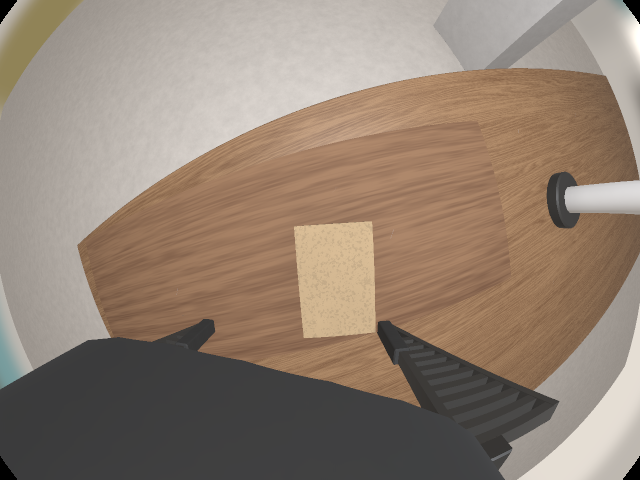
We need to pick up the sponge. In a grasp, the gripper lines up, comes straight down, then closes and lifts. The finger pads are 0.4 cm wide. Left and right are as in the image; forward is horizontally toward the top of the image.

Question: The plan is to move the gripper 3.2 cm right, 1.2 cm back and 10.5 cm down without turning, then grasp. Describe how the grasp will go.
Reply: The fingers miss it, and close on air.

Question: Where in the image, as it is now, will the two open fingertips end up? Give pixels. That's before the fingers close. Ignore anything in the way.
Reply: (296, 293) and (383, 290)

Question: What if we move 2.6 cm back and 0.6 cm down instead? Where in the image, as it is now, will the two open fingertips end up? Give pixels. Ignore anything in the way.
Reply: (225, 363) and (370, 366)

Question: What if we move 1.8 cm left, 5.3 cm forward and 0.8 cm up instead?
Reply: (166, 218) and (341, 212)

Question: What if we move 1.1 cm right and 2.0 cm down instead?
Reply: (246, 313) and (387, 311)

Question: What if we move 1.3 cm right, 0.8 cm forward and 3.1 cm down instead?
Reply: (253, 294) and (387, 292)
